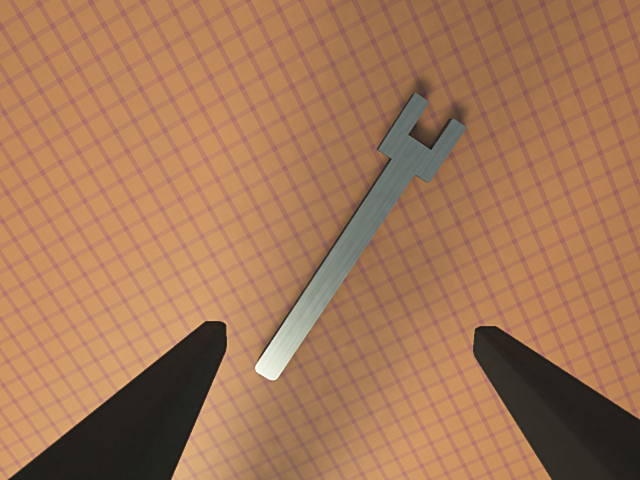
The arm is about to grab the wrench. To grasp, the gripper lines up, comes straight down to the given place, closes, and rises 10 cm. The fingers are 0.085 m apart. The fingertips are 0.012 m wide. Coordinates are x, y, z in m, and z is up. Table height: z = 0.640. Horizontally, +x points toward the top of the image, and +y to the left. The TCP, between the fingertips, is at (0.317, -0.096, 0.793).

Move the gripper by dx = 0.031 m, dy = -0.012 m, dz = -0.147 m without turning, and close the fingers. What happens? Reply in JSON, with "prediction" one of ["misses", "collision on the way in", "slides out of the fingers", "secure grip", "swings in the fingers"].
{"prediction": "swings in the fingers"}

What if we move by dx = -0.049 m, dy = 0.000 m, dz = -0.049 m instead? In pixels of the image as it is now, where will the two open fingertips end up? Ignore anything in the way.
(252, 390) and (433, 393)

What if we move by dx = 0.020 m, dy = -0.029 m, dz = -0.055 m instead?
(315, 244) and (503, 247)

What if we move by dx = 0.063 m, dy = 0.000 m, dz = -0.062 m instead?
(249, 146) and (439, 149)

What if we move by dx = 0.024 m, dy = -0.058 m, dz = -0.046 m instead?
(380, 240) and (578, 243)

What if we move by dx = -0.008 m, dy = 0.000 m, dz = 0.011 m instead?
(220, 372) and (482, 377)

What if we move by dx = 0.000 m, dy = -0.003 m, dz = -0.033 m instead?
(250, 303) and (455, 306)

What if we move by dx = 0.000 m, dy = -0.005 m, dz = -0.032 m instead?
(254, 303) and (460, 307)
